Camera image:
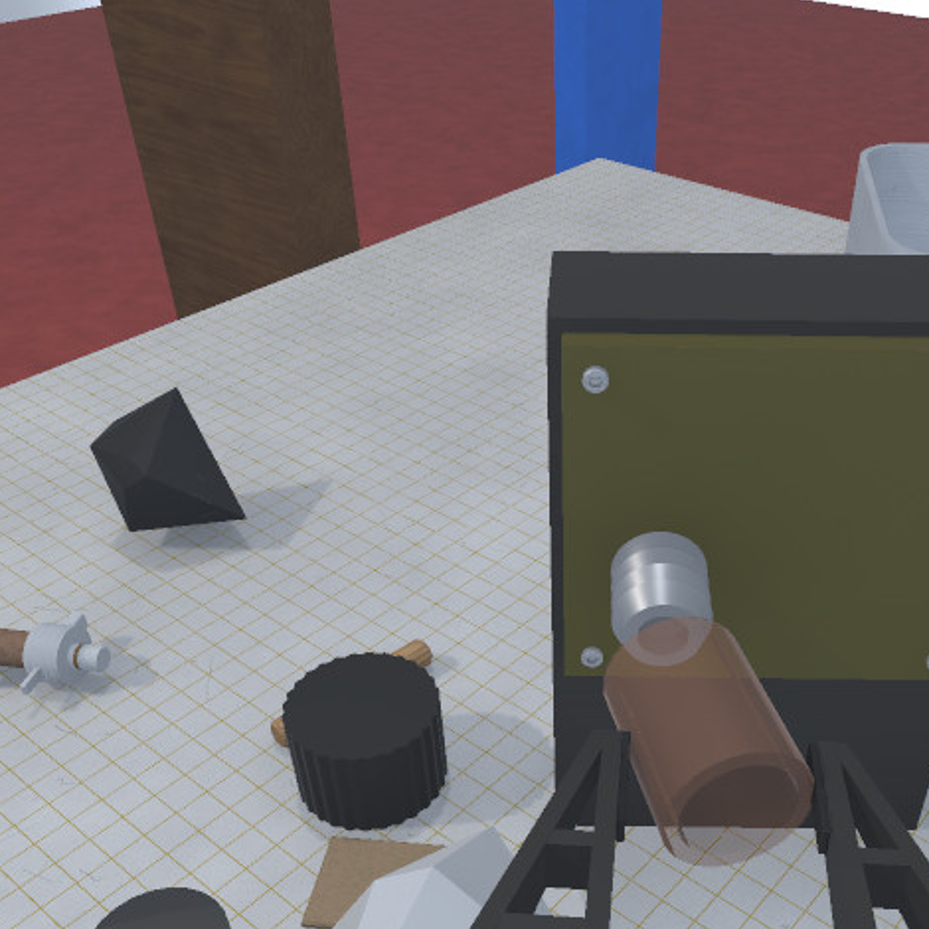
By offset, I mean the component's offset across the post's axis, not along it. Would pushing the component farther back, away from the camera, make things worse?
No

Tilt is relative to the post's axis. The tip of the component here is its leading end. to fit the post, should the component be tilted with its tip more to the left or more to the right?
right

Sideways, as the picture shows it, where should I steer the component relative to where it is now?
Further left
